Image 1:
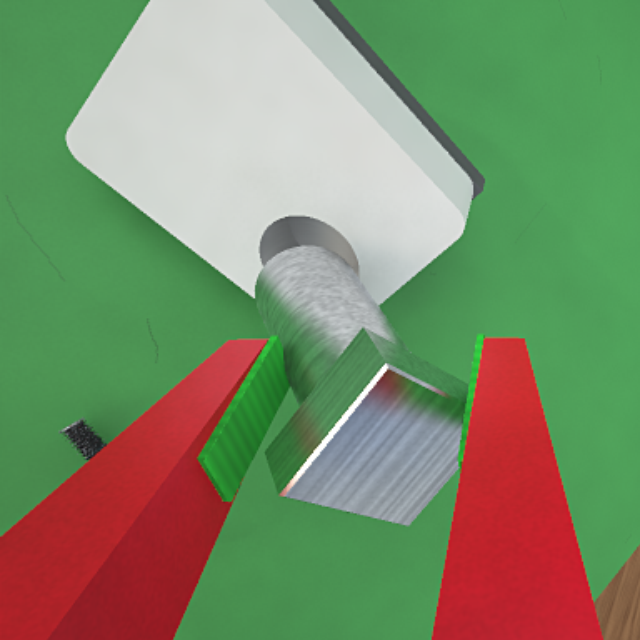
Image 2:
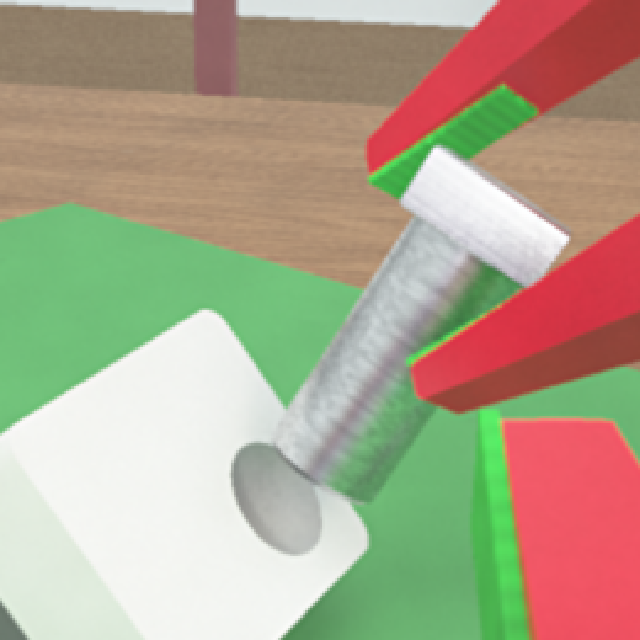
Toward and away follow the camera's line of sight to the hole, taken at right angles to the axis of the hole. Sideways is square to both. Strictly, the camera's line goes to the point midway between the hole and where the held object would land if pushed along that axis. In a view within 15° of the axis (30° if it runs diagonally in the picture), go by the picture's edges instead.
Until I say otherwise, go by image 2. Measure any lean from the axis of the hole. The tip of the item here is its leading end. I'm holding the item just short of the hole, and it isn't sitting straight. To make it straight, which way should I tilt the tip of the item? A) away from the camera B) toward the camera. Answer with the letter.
A
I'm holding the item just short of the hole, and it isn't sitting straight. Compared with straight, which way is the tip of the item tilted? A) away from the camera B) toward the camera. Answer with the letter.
B
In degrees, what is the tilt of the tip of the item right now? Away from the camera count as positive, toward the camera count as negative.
-20°
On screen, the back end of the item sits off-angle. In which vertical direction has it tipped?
Up
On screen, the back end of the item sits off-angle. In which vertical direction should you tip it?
Down
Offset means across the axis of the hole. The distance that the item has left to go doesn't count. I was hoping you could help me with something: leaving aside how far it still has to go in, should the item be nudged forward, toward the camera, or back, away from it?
forward
